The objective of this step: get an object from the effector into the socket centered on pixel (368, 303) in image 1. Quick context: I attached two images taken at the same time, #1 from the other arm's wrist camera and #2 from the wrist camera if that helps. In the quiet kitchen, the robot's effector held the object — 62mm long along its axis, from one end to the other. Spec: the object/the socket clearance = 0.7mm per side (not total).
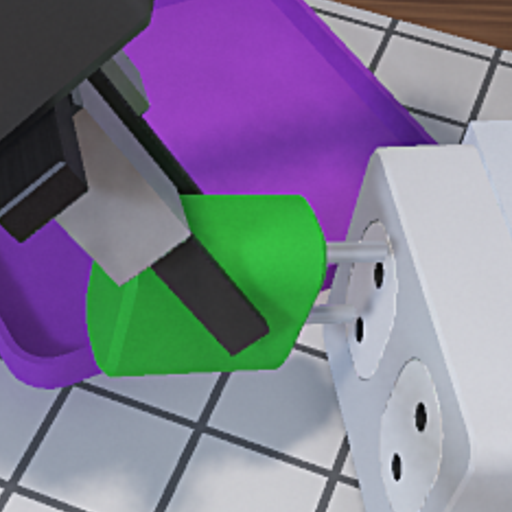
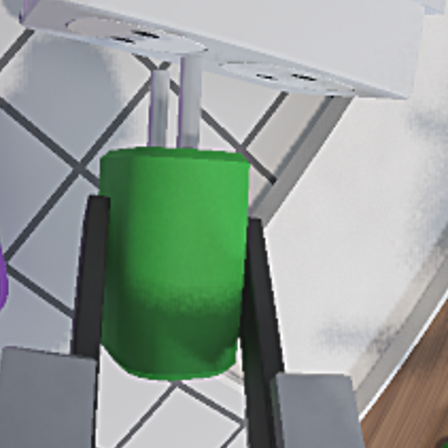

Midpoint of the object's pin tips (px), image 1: [367, 283]
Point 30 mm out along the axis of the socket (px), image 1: [247, 309]
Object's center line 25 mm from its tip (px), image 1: [266, 286]
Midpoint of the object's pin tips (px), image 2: [175, 63]
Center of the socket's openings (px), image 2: [133, 37]
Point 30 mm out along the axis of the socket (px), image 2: [106, 162]
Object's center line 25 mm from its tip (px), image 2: [168, 181]
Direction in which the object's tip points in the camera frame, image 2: [0.06, -1.00, 0.08]
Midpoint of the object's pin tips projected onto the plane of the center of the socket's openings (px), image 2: [180, 40]
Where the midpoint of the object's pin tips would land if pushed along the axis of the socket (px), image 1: [390, 282]

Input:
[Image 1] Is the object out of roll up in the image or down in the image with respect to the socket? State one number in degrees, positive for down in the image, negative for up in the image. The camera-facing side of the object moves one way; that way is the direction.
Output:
0

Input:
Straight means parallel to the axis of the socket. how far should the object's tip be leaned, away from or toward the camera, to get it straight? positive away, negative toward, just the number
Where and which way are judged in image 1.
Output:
-11°

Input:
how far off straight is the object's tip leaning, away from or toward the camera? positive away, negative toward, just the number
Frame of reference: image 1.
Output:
+11°

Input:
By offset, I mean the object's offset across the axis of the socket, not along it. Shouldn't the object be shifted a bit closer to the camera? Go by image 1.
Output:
No

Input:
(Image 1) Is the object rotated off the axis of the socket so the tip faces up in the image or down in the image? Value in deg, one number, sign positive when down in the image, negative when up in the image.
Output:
1

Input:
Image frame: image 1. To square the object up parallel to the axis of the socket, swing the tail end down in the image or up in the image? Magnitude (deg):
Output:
1 degree down

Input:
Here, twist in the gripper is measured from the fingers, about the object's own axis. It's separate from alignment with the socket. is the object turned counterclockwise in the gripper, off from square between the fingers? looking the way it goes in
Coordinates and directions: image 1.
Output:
no

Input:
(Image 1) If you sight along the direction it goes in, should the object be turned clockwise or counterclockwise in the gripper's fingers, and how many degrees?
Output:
Counterclockwise, 9 degrees

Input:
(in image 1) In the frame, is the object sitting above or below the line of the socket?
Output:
Above

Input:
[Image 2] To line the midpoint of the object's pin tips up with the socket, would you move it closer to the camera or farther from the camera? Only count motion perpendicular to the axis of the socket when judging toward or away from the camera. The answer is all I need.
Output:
Farther

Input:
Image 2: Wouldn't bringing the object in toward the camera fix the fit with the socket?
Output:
No

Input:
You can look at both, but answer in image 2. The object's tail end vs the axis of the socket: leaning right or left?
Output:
Right

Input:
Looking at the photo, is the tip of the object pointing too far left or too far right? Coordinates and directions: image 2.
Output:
It's pointing too far left.

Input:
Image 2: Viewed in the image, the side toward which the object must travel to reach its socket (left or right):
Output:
Left

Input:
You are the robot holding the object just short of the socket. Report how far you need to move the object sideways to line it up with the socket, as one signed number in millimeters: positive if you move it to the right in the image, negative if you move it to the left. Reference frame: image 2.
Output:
-10.3 mm
